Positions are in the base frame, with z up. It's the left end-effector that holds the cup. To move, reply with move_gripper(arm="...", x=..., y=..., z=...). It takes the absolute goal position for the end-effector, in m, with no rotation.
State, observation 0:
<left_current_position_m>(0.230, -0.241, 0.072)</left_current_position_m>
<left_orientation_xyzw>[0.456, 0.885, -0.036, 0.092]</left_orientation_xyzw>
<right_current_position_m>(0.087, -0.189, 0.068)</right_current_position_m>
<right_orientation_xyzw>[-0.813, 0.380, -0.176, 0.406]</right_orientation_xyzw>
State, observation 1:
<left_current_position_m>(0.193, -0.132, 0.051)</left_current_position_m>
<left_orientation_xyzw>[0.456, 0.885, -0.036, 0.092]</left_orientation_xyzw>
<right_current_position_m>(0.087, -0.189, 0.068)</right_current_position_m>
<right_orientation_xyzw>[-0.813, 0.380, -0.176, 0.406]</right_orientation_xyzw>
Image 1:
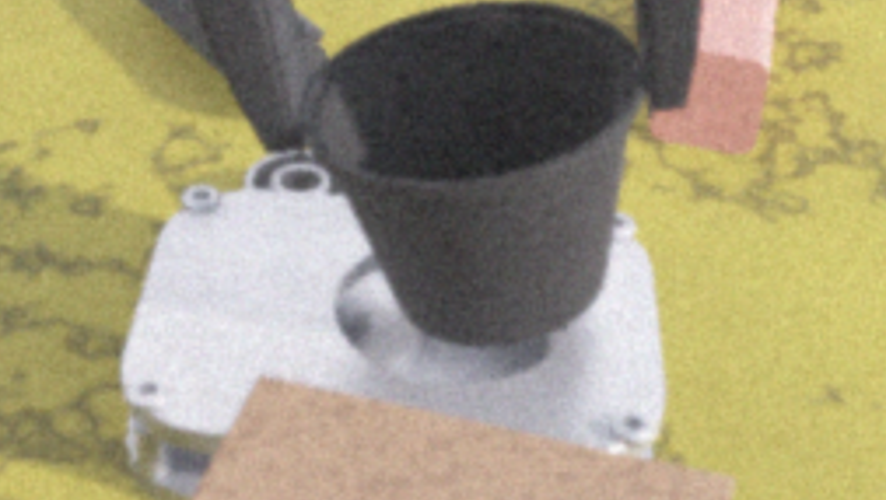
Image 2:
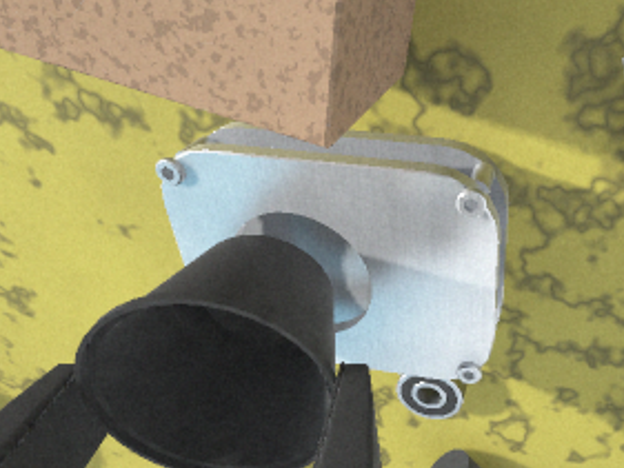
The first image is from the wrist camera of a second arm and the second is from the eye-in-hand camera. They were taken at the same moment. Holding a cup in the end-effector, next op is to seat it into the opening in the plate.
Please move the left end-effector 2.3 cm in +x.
move_gripper(arm="left", x=0.216, y=-0.132, z=0.051)

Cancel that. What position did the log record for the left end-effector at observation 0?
(0.230, -0.241, 0.072)

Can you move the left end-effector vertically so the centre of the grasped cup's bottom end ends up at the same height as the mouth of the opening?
move_gripper(arm="left", x=0.193, y=-0.132, z=0.046)
